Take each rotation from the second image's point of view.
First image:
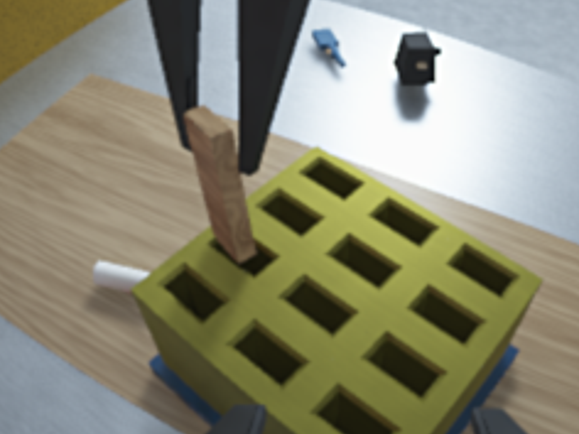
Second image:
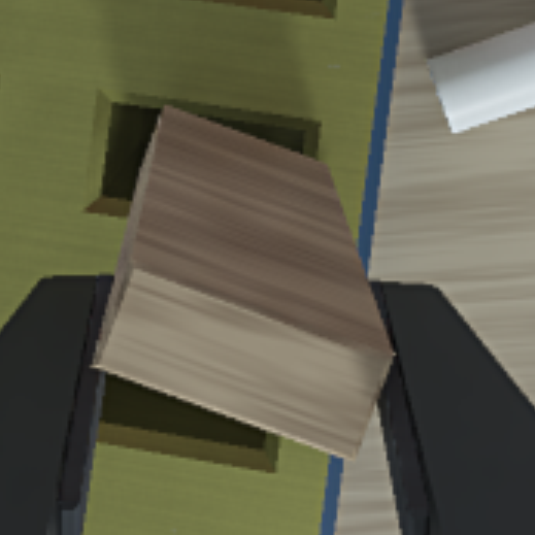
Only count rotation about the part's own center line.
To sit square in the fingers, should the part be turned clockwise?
No
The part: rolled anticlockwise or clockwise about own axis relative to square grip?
Clockwise
